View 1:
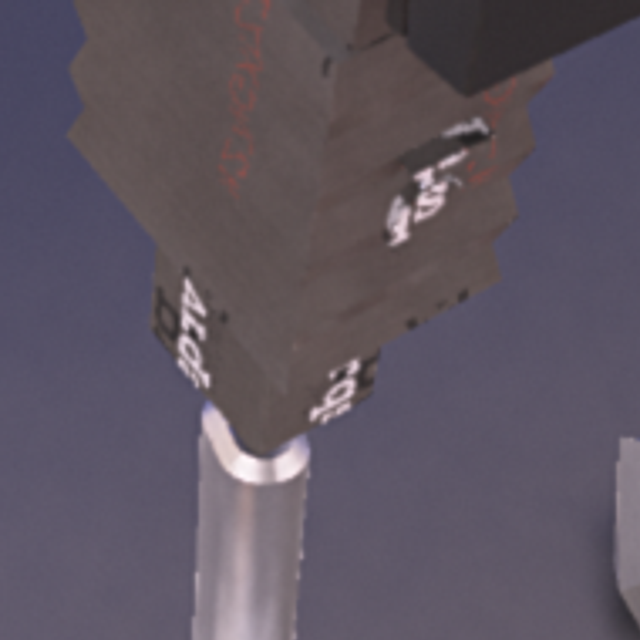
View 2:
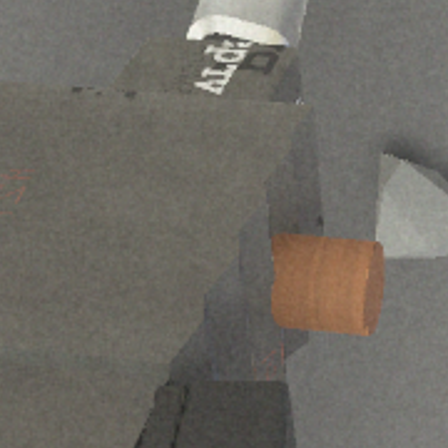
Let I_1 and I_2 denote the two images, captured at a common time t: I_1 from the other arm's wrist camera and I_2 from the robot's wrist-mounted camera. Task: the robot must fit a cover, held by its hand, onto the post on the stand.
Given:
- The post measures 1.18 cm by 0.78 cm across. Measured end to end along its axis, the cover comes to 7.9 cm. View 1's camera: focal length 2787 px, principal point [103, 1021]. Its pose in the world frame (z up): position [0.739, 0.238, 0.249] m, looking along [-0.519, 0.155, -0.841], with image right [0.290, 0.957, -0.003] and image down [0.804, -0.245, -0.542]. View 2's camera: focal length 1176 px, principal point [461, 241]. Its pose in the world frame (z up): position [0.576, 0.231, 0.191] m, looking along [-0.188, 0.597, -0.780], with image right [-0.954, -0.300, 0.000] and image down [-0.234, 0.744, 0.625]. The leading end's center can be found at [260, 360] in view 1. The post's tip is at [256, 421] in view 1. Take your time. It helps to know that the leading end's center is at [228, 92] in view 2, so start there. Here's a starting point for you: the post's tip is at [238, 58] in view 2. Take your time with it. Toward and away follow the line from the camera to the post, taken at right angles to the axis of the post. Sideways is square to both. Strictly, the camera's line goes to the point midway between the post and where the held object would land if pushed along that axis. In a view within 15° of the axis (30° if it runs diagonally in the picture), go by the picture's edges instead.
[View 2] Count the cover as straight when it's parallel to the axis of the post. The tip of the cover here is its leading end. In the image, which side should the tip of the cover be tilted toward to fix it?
Left
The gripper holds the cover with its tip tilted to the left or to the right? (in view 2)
The tip is tilted to the right.
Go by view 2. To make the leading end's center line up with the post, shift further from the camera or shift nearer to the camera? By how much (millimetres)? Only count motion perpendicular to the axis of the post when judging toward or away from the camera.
0.0 mm
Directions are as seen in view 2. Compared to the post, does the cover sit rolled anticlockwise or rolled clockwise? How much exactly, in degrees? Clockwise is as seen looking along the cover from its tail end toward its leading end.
Anticlockwise, 17.5°
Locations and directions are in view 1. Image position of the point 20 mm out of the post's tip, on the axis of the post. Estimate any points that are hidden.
[267, 236]
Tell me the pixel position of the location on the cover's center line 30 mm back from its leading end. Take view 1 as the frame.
[296, 101]
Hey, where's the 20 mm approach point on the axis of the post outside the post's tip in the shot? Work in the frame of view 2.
[207, 164]
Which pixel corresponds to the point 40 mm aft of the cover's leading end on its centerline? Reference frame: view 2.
[68, 340]
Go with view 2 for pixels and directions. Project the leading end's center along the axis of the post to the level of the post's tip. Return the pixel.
[238, 58]
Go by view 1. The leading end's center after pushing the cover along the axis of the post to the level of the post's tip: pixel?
[256, 421]
